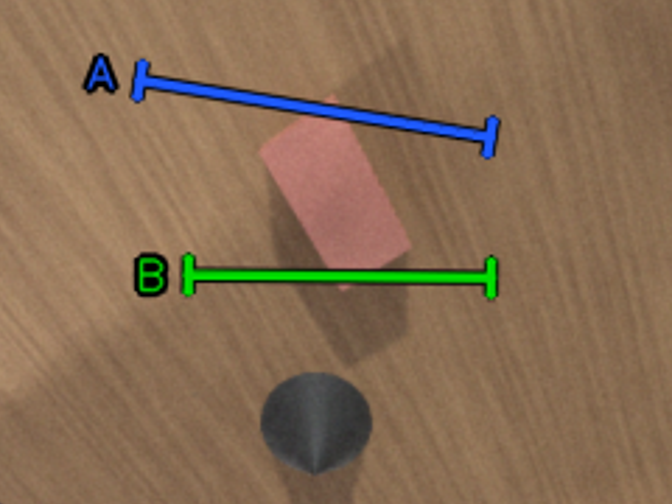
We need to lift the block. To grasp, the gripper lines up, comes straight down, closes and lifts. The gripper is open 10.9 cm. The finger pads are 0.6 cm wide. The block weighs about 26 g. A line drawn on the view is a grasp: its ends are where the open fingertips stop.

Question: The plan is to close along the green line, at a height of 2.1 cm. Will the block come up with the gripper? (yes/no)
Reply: no
